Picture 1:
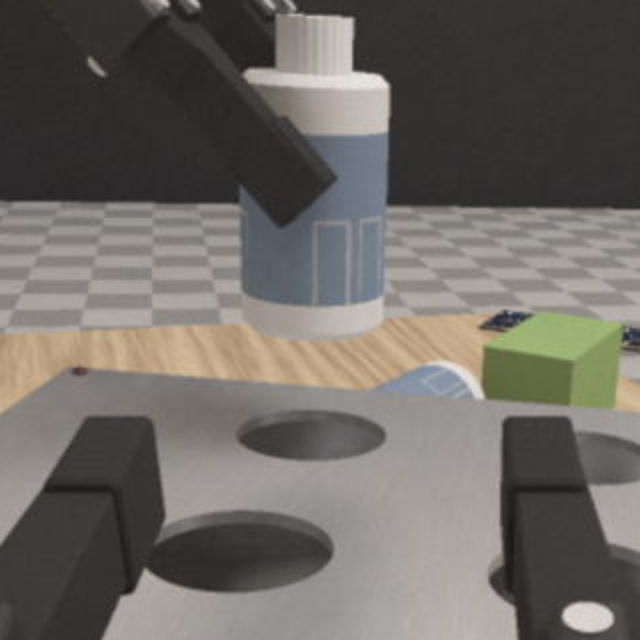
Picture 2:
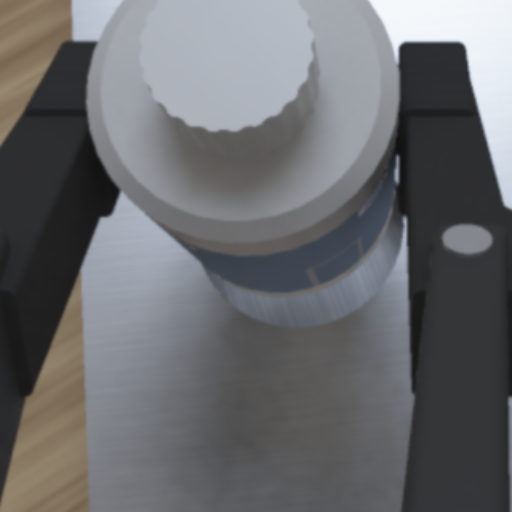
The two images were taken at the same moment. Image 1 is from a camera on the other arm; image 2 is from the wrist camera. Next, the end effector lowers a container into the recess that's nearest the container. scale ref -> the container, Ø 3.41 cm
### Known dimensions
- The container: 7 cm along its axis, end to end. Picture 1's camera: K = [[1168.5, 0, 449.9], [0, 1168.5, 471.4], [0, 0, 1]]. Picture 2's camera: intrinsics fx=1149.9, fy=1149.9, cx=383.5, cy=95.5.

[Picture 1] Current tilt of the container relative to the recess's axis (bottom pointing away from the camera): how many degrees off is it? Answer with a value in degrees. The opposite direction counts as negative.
0
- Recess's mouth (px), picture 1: (311, 433)
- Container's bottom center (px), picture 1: (312, 324)
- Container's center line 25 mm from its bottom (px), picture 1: (313, 222)
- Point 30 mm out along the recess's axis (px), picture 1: (312, 318)
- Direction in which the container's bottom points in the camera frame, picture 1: [-0.05, 0.93, 0.37]
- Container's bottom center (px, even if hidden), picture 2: (285, 188)
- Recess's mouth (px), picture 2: (299, 220)
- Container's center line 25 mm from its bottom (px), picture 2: (270, 152)
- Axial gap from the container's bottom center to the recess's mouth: 28 mm
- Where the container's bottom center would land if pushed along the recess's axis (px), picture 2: (298, 219)
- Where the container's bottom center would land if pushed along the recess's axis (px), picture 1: (312, 433)
